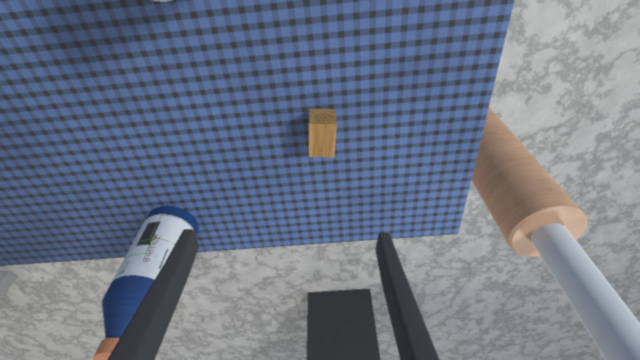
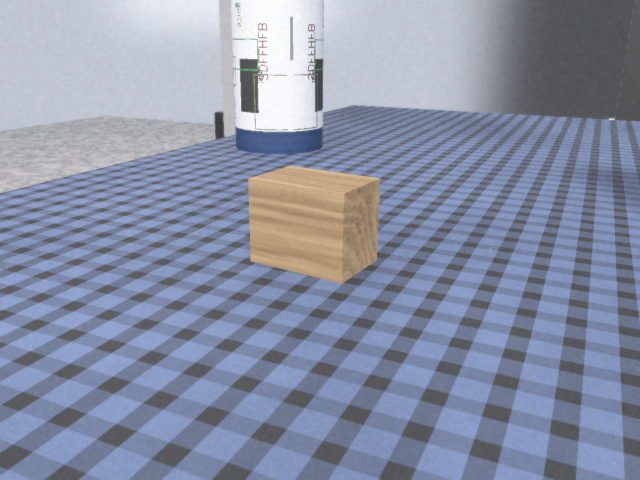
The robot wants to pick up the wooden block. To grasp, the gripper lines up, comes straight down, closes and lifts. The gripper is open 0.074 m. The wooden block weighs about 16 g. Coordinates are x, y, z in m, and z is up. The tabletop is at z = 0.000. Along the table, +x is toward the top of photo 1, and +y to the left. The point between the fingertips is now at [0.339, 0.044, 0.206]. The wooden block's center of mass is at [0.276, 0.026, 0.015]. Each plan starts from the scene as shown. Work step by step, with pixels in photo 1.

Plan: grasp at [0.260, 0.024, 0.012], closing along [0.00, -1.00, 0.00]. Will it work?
Open fingertips: [287, 146] and [360, 145]
Their height above the table: 0.012 m
Way in: clear.
The fingers overlap it by 0.017 m from their tips.
Width at the pads: 0.024 m
Once gripped, the pads press on it head-on.
Weight: about 16 g
Center of mass: [322, 133], 0.016 m horizontally from the middle of where it's gripped
The pads can hold that.
Answer: Yes

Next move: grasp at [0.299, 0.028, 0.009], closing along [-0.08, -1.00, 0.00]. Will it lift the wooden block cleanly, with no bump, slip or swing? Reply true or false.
Open fingertips: [280, 106] and [358, 111]
Their height above the table: 0.009 m
Way in: clear.
The fingers overlap it by 0.020 m from their tips.
They meet a corner or a slope.
That's too steep for friction to hold.
Answer: false

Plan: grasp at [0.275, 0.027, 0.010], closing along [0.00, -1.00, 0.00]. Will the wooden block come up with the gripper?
Open fingertips: [283, 132] and [358, 131]
Their height above the table: 0.010 m
Way in: clear.
The fingers overlap it by 0.020 m from their tips.
Width at the pads: 0.024 m
Once gripped, the pads press on it head-on.
Weight: about 16 g
Center of mass: [322, 133], 0.002 m horizontally from the middle of where it's gripped
The pads can hold that.
Answer: Yes.

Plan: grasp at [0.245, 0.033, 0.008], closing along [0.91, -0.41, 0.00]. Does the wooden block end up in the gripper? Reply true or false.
Open fingertips: [302, 180] and [330, 127]
Their height above the table: 0.008 m
Way in: a finger hits the wooden block at [335, 135].
Answer: false

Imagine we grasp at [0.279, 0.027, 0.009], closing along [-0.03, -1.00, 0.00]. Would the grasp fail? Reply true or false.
Open fingertips: [283, 126] and [359, 128]
Their height above the table: 0.009 m
Way in: clear.
The fingers overlap it by 0.020 m from their tips.
Width at the pads: 0.024 m
Once gripped, the pads press on it head-on.
Weight: about 16 g
Center of mass: [322, 133], 0.003 m horizontally from the middle of where it's gripped
The pads can hold that.
Answer: false

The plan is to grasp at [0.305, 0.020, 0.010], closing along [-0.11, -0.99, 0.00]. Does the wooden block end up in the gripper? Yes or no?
Open fingertips: [288, 99] and [367, 107]
Their height above the table: 0.010 m
Way in: clear.
Between the pads: nothing. They close 0.005 m to the side of it.
Answer: No
